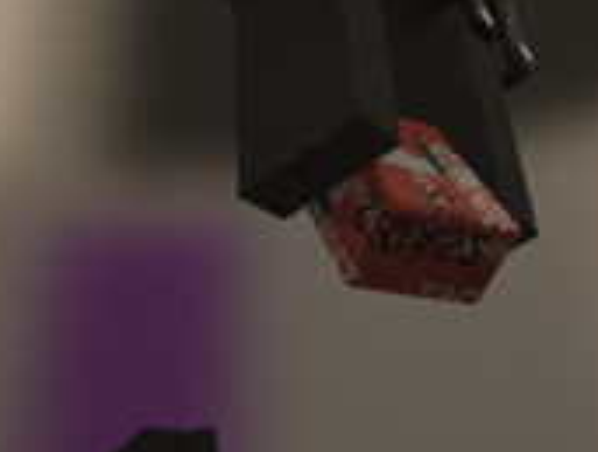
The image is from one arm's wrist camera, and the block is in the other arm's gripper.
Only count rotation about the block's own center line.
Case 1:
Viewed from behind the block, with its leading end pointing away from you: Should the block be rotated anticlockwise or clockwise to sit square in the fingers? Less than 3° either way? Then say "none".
anticlockwise
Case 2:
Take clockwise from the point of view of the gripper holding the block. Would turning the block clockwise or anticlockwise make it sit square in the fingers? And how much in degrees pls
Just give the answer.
anticlockwise, 14.5°
